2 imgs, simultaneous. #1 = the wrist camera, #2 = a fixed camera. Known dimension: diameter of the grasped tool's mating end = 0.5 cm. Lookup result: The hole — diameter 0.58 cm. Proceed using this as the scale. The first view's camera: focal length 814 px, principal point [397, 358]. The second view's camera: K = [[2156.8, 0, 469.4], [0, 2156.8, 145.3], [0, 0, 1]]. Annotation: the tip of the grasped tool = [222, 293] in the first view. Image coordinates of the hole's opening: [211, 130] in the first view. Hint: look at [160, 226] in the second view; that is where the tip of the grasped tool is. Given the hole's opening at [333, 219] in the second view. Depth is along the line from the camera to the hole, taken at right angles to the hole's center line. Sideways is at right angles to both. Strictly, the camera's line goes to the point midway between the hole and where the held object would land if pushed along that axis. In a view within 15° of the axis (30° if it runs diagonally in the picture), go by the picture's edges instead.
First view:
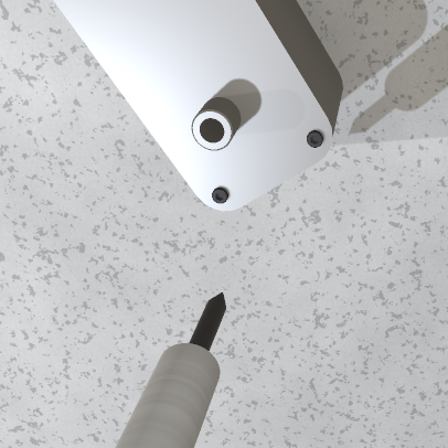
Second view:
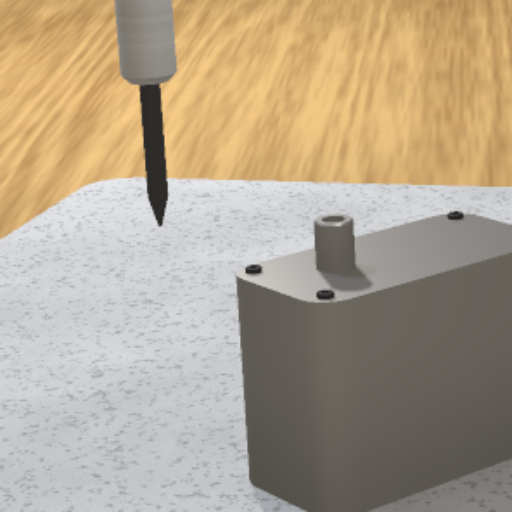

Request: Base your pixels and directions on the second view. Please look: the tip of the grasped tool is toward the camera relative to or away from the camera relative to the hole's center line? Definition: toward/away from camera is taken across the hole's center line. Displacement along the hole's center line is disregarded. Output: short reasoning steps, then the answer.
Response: The second view: tip at [160, 226], hole at [333, 219]
The first view: tip at [222, 293], hole at [211, 130]
Let g be the gap along the axis, d the offset away from the second view's camera, and s the offset to the right in the second view
s ≈ -42.0 mm
In the second view it looks 0.7 mm out along the axis: 0.96 g + 0.27 d + 0.01 s = 0.7
In the first view it looks 24.9 mm across the axis (right is positive): -0.82 d - 0.58 s = 24.9
Solving: g = 1.4 mm, d = -0.7 mm
So: Toward
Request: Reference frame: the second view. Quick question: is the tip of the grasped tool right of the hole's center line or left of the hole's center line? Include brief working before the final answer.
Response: Tip at [160, 226], hole at [333, 219]
Gap along the axis ≈ 1.4 mm
Pushed straight in, it lands at [160, 231]
Its miss has a component of 173.1 px left
Scale that way ≈ 4.12 px/mm
Offset = 173.1 / 4.12 = 42.0 mm
So: Left
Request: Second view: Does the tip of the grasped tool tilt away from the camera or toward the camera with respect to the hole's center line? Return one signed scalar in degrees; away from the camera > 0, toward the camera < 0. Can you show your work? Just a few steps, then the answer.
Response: If it were straight, the grasped tool would be seen about 75° from end-on
It's seen about 75° from end-on
Its rear end leans 75 - 75 = 0°
So: 0
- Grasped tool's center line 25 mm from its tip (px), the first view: [201, 340]
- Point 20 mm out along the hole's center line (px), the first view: [194, 155]
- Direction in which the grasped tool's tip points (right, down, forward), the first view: [0.00, -0.51, 0.86]
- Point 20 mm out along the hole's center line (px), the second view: [329, 139]
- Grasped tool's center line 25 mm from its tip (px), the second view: [152, 125]
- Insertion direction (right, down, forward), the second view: [0.04, 0.97, 0.24]
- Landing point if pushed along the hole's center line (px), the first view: [223, 291]
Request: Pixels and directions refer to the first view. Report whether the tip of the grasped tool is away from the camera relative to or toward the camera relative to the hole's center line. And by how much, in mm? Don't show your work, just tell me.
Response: 37.1 mm away
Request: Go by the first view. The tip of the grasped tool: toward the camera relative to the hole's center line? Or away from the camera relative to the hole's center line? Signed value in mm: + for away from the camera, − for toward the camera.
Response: 37.1
